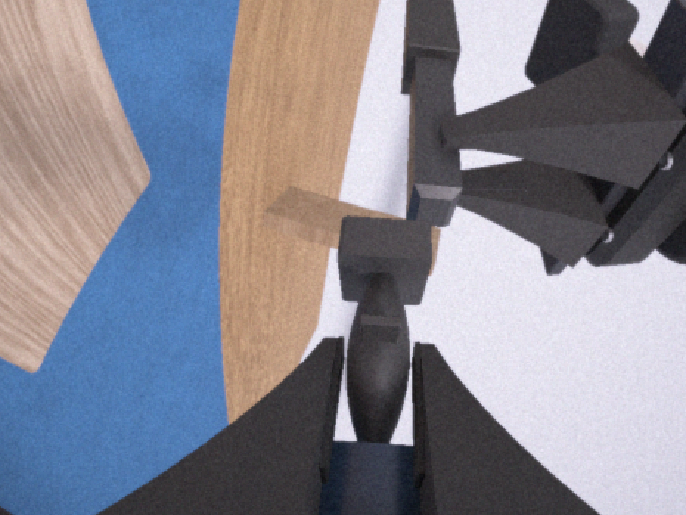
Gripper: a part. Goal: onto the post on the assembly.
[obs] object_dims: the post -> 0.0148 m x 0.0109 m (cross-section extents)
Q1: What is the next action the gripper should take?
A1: Twist the part 2° clockwise, as seen from its back end. Move the part 10.2 mm right and 2.8 mm to the far side. Then guide it straight on.
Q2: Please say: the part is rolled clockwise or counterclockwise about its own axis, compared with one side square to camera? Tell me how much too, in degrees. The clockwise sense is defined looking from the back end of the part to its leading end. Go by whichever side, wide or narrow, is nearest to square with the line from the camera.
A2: 0°
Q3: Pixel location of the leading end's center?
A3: (385, 246)
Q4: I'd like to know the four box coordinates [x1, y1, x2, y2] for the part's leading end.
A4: [341, 214, 432, 272]
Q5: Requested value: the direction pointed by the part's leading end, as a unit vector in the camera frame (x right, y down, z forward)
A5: [0.03, -0.77, 0.64]
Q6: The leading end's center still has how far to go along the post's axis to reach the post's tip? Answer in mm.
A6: 10.9 mm
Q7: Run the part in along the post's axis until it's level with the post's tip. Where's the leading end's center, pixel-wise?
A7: (387, 204)
